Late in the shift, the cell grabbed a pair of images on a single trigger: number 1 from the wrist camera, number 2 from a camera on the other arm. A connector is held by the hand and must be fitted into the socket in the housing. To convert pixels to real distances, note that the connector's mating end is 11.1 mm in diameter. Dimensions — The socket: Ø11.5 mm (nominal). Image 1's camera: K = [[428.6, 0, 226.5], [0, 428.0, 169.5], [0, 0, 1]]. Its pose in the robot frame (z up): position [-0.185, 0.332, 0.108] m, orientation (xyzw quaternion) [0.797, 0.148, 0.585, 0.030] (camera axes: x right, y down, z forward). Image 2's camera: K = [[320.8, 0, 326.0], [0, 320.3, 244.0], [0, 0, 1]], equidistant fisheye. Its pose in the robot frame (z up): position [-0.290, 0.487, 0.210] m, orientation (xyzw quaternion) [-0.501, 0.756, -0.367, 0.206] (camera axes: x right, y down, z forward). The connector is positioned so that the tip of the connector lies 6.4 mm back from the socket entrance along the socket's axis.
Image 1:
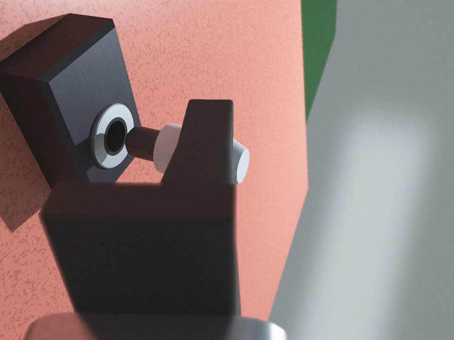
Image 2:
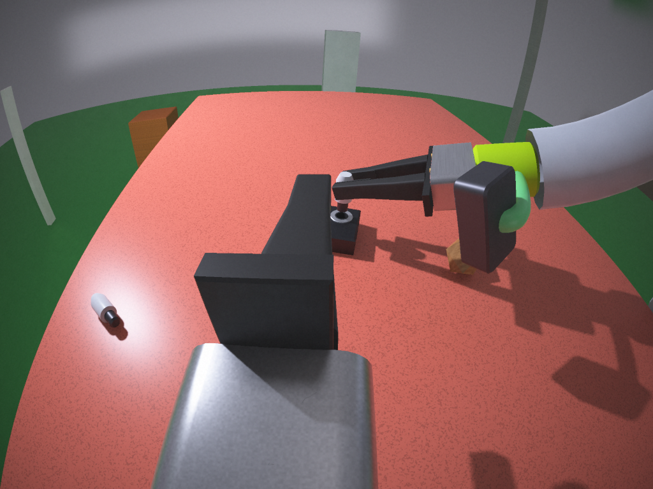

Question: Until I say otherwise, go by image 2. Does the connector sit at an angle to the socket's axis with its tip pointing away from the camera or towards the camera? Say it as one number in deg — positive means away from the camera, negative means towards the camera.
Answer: 0
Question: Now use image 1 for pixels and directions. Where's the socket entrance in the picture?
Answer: (115, 136)
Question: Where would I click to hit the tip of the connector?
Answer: (131, 140)
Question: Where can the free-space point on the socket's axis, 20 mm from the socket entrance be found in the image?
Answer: (165, 148)
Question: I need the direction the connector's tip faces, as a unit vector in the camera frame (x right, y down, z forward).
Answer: [-0.92, -0.22, 0.31]
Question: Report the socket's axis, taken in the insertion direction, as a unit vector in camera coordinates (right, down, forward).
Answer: [-0.92, -0.22, 0.31]
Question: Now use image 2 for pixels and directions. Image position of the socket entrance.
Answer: (341, 215)
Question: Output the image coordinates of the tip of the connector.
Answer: (342, 210)
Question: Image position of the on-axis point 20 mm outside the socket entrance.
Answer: (343, 199)
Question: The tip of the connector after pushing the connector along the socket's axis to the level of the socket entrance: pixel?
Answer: (341, 215)
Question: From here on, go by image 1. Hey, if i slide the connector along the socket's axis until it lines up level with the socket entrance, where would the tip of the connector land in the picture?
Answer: (115, 136)
